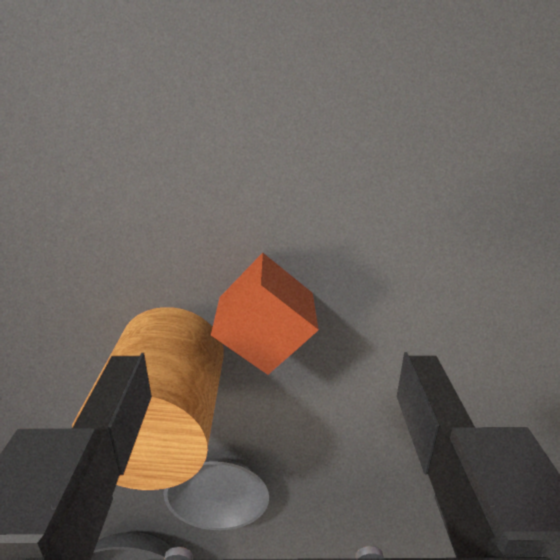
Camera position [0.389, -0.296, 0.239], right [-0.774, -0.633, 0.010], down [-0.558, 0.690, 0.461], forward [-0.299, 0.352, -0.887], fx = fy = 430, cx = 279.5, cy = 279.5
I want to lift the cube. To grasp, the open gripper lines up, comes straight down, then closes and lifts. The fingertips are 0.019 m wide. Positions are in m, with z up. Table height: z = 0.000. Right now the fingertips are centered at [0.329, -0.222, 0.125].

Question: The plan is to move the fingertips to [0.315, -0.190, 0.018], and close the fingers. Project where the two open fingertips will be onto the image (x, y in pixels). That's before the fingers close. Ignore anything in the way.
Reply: [188, 299] and [330, 299]

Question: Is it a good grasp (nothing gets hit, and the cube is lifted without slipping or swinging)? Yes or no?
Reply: Yes

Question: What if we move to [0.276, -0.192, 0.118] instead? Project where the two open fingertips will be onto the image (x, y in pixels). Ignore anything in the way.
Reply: [226, 470] and [430, 469]

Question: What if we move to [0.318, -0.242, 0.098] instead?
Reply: [221, 310] and [441, 310]

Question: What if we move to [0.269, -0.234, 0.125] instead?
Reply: [308, 434] and [537, 433]

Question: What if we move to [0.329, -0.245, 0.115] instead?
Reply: [192, 312] and [441, 312]

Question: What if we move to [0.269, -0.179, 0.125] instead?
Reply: [219, 509] and [424, 508]

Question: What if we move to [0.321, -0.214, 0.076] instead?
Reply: [184, 321] and [372, 321]

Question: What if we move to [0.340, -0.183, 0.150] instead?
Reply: [33, 487] and [308, 485]

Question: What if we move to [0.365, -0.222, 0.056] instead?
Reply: [120, 236] and [307, 236]
